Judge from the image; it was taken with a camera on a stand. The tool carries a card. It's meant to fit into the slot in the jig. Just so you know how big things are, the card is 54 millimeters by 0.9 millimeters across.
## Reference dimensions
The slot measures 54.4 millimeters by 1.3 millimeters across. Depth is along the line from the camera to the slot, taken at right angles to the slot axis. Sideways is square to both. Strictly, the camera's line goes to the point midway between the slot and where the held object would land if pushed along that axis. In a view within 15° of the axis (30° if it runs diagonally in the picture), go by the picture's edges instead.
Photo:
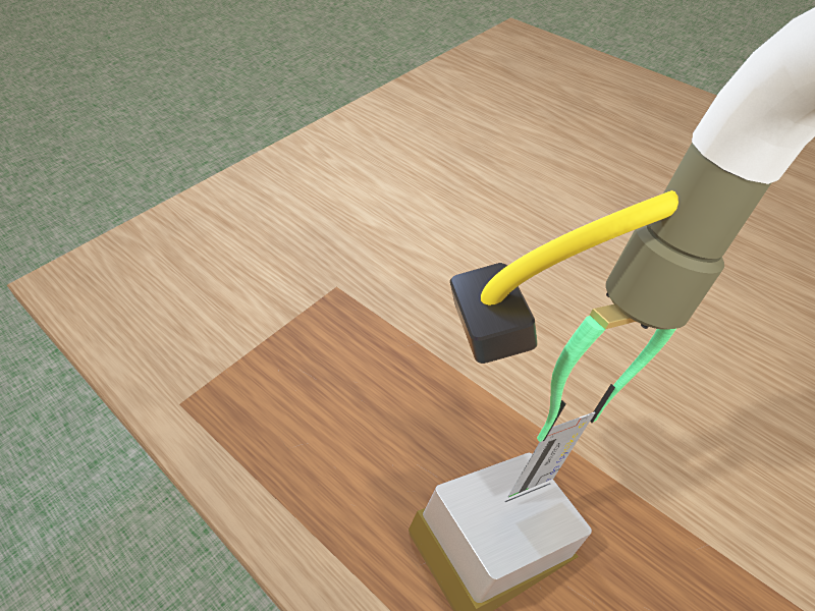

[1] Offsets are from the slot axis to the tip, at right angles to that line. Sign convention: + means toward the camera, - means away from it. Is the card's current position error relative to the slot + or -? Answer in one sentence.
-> The error is +.
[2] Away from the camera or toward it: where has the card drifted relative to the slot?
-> Toward it
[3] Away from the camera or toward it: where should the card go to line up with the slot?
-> Away from it
